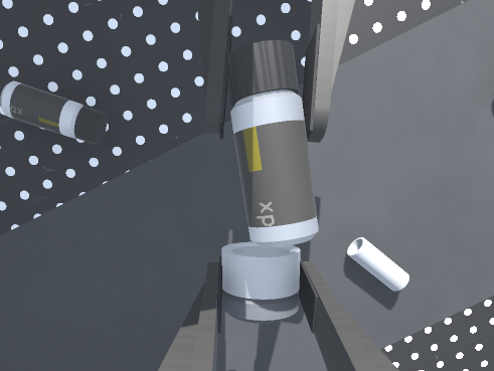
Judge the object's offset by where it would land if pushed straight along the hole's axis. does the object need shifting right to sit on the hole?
no
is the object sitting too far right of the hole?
yes
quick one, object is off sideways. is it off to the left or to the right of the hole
to the right
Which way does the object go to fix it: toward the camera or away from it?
Away from the camera, 23 mm.
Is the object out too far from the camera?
No
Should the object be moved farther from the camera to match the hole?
Yes
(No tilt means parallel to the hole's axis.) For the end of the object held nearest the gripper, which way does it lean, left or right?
left
